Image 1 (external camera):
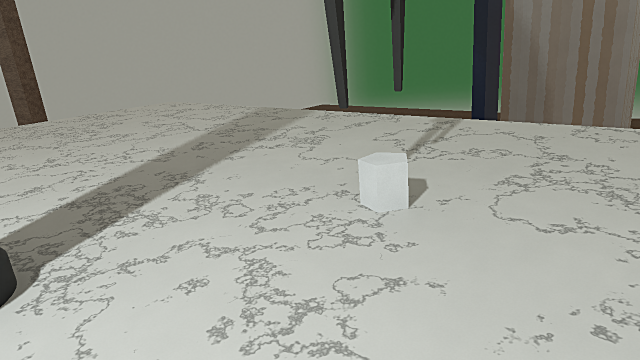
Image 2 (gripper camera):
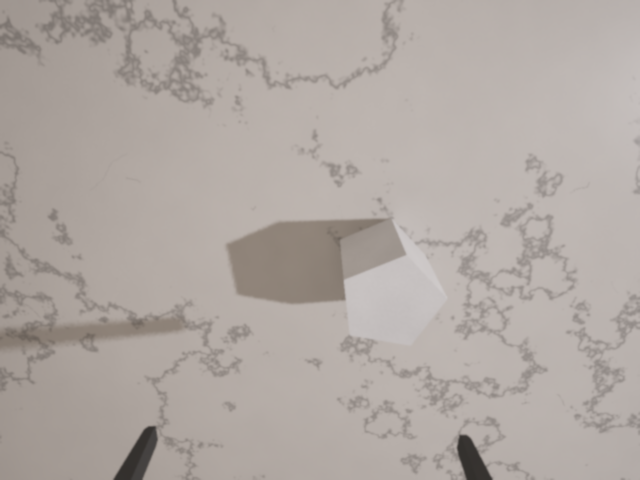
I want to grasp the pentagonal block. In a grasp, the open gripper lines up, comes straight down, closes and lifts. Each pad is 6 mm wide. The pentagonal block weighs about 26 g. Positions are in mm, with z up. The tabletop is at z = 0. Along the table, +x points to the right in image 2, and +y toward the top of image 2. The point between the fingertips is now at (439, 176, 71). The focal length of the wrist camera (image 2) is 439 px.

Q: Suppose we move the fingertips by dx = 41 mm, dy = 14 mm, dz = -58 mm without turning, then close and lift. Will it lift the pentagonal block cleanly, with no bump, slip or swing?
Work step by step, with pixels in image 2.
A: Open fingertips: (309, 286) and (526, 293)
Their height above the table: 14 mm
Way in: clear.
The fingers overlap it by 20 mm from their tips.
Width at the pads: 29 mm
Once gripped, the pads press on it about 20° from head-on.
Weight: about 26 g
Center of mass: (384, 280), 5 mm horizontally from the middle of where it's gripped
The pads can hold that.
Answer: Yes
